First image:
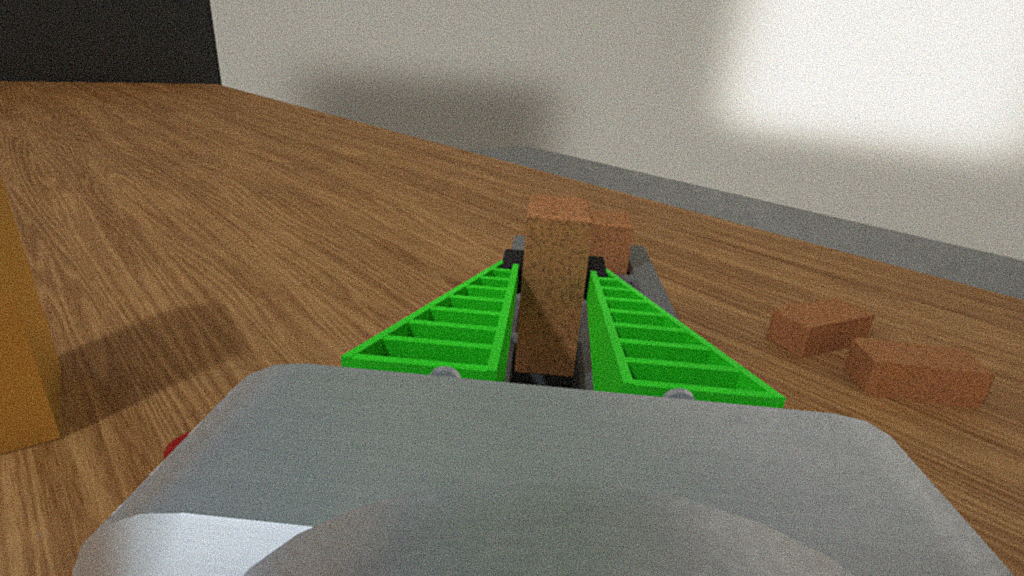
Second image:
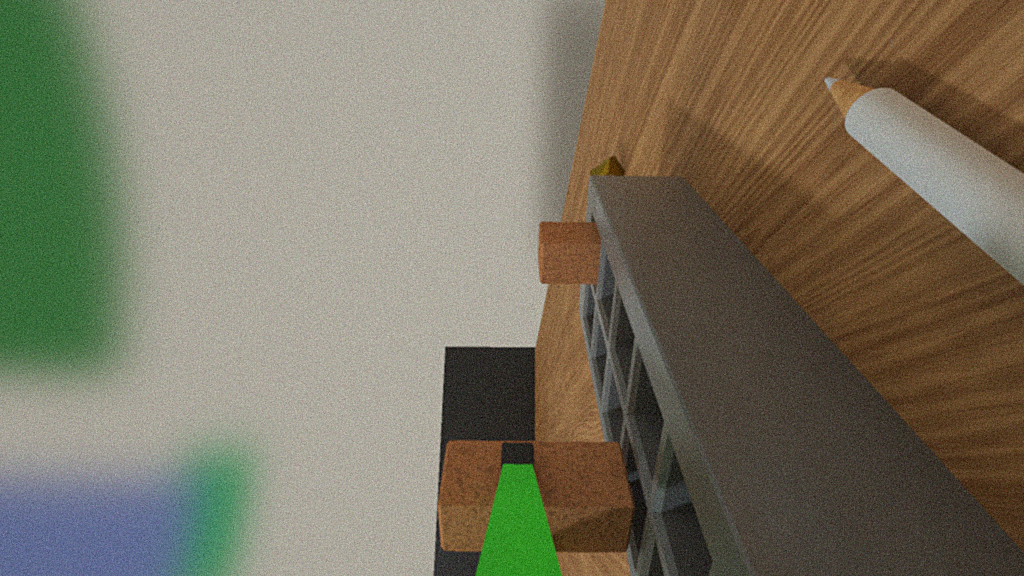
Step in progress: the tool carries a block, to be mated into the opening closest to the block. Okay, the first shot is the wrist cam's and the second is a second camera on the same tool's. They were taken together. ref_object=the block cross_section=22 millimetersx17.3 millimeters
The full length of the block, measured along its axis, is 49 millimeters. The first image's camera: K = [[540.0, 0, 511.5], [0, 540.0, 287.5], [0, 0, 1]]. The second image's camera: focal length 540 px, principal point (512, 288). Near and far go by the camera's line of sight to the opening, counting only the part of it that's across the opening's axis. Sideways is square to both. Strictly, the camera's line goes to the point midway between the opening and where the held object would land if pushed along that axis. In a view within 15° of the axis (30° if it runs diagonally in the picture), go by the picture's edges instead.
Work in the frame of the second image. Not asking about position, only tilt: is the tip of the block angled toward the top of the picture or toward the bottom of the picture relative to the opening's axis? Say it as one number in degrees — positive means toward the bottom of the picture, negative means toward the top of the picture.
0
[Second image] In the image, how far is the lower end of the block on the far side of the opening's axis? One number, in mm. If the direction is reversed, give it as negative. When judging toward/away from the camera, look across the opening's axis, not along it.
0.6
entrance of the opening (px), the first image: (545, 361)
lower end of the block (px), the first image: (544, 356)
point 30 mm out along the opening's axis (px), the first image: (554, 273)
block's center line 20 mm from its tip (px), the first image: (550, 299)
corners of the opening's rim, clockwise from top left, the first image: (514, 338), (577, 344), (581, 388), (508, 381)
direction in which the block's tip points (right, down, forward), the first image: [-0.06, 0.91, 0.40]
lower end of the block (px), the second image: (624, 495)
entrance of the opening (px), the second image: (630, 494)
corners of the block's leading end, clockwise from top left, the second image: (621, 446), (635, 506), (628, 547), (615, 485)
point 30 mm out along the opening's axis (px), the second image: (519, 493)
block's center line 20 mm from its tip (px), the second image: (550, 494)
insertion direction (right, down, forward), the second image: [1.00, 0.01, 0.00]
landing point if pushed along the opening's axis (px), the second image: (629, 495)
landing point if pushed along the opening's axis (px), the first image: (543, 360)
